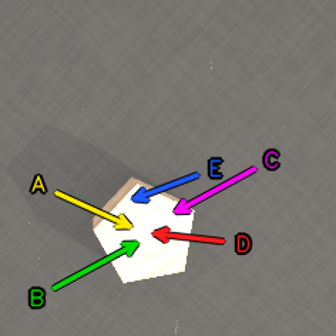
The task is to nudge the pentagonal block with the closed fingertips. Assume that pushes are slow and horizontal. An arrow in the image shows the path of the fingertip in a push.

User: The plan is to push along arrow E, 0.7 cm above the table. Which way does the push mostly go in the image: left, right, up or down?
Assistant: left

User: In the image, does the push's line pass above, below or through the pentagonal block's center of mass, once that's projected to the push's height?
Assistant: Above it

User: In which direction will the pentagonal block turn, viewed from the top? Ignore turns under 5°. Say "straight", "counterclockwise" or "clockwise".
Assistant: counterclockwise
